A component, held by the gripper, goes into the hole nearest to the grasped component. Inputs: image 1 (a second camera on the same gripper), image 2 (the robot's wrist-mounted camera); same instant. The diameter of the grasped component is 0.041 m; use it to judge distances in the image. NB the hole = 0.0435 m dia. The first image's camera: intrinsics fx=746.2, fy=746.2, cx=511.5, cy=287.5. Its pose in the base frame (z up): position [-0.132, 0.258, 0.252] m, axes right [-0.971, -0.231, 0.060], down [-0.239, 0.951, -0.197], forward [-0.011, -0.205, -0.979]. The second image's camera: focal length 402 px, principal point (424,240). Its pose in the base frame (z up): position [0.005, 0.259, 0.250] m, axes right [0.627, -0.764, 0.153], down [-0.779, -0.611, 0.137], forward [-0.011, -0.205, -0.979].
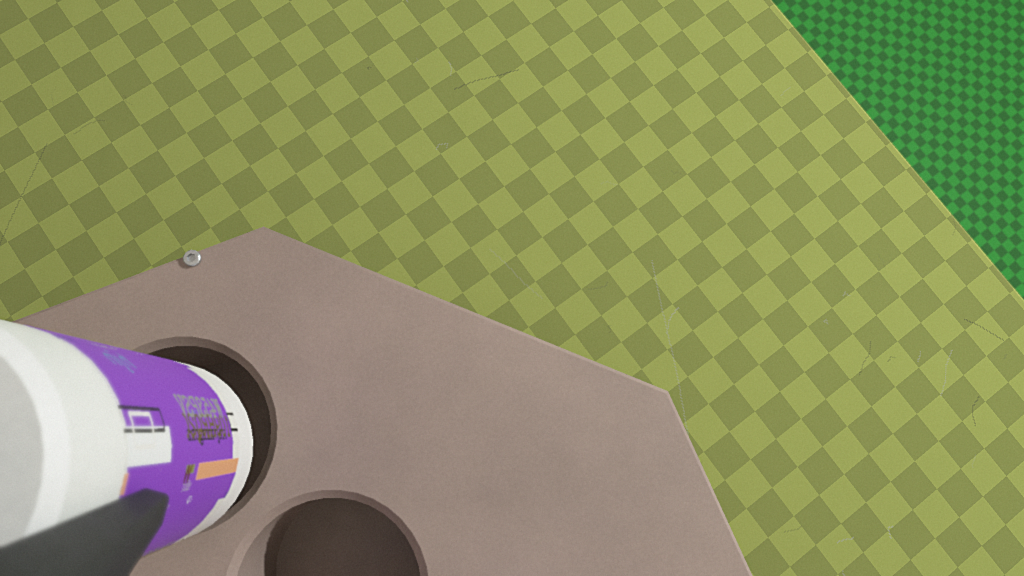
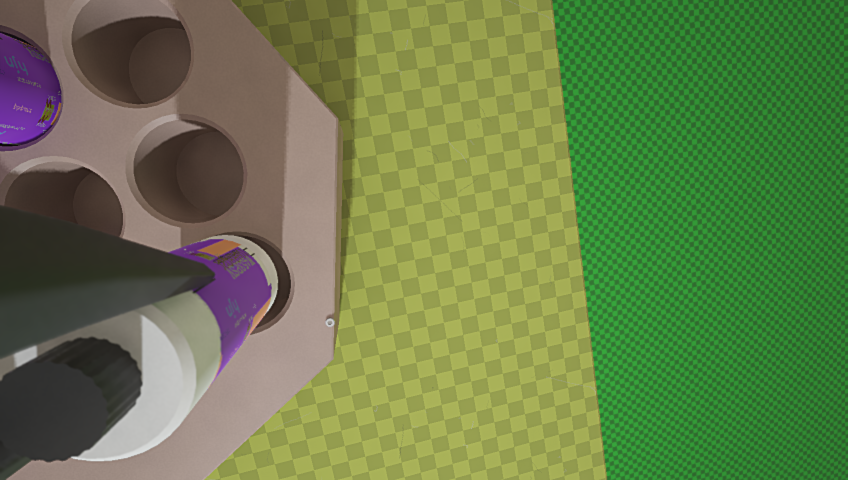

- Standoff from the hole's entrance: 3.3 mm
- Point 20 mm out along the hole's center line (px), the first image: (140,434)
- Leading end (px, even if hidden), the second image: (229,281)
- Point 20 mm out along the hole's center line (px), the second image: (224,297)
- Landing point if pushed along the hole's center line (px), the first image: (170,450)
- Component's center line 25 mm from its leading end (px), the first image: (117,454)
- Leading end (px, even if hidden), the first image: (165,451)
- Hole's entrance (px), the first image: (176,435)
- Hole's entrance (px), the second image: (239,284)
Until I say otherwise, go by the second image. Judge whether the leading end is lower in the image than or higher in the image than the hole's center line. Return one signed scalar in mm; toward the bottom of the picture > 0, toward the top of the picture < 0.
-2.4
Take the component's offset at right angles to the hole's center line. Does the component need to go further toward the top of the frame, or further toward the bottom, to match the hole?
Further toward the bottom
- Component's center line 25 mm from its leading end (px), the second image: (206,297)
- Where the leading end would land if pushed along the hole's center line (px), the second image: (232,279)
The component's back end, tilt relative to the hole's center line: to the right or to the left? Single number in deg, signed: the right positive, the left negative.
-1
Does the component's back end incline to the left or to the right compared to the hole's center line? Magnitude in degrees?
Left, 1 deg
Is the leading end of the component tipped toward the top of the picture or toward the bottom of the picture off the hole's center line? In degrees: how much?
0 deg
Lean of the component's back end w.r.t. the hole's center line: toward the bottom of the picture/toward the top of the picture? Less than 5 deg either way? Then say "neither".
neither
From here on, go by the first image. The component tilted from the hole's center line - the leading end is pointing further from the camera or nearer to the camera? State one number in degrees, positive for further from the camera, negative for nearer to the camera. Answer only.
1
